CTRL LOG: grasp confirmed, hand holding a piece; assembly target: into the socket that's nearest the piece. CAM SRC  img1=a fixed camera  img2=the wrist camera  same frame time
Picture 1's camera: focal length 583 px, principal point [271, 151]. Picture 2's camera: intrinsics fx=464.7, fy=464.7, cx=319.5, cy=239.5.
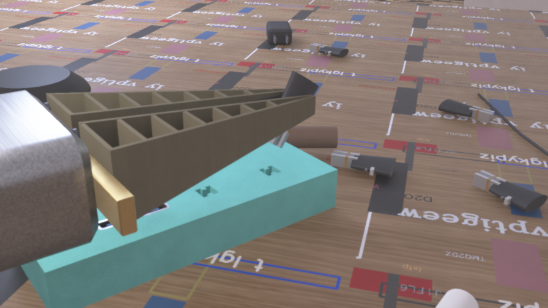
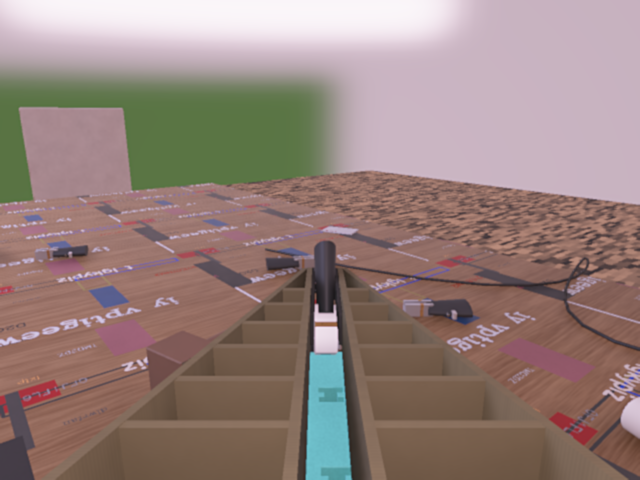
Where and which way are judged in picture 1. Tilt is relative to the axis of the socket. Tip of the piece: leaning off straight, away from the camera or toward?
Toward
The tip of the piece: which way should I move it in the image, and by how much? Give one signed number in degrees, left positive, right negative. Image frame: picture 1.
-26°
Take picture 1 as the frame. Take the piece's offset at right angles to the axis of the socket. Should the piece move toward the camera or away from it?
toward
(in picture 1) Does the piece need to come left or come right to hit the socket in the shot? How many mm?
Left, 1.1 mm
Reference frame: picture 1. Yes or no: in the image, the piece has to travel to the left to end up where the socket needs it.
Yes
